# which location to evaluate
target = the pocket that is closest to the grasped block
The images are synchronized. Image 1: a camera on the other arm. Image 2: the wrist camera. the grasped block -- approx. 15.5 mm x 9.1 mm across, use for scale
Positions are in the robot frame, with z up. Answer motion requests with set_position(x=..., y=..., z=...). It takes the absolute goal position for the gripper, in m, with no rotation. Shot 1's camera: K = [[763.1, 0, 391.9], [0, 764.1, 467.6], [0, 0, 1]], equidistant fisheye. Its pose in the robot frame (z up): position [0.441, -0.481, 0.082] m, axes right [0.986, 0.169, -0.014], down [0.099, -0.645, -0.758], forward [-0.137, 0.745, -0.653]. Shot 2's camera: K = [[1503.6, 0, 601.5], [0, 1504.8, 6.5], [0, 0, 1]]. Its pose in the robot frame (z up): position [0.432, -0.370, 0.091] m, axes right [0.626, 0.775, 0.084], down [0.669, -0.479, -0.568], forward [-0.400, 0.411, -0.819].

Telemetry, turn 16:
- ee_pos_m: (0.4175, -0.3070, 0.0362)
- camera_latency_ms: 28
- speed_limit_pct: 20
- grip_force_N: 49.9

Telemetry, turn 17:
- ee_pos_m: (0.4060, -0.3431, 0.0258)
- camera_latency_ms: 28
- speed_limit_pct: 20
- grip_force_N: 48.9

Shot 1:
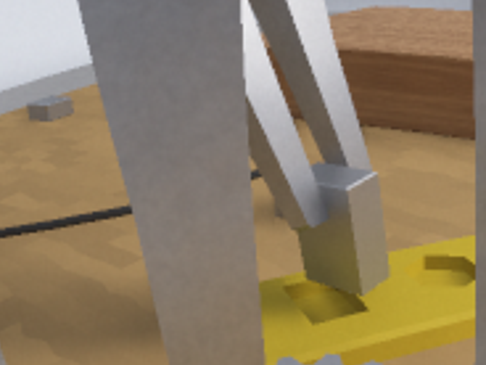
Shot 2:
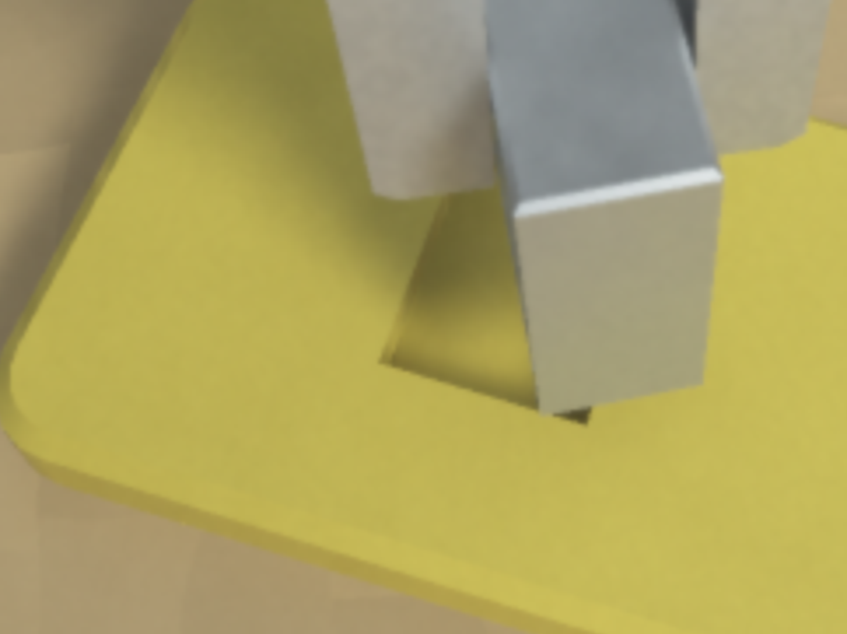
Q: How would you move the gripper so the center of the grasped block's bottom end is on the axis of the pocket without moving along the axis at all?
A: set_position(x=0.4008, y=-0.3436, z=0.0258)

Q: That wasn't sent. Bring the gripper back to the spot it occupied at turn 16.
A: set_position(x=0.4175, y=-0.3070, z=0.0362)
